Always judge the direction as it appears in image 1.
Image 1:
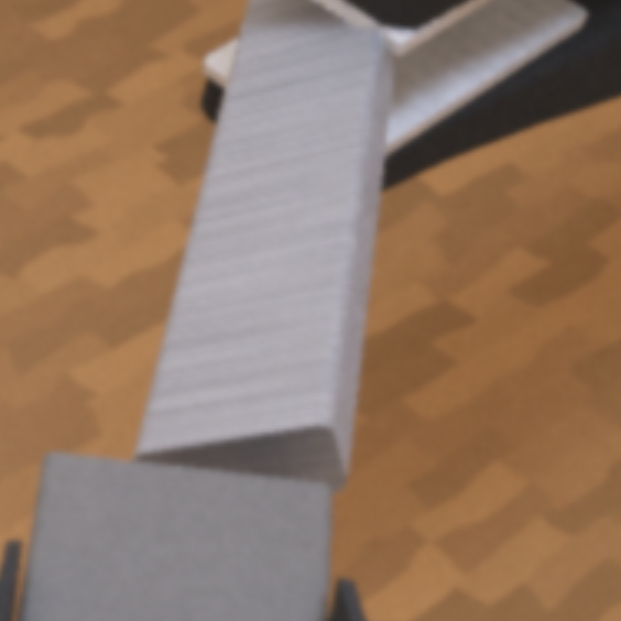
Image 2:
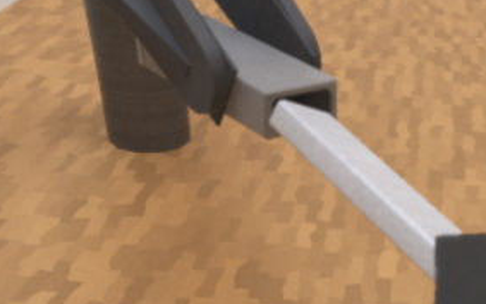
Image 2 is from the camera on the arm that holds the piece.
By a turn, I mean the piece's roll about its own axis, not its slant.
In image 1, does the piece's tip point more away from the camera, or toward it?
toward
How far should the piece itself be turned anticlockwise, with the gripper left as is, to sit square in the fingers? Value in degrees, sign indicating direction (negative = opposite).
-29.8
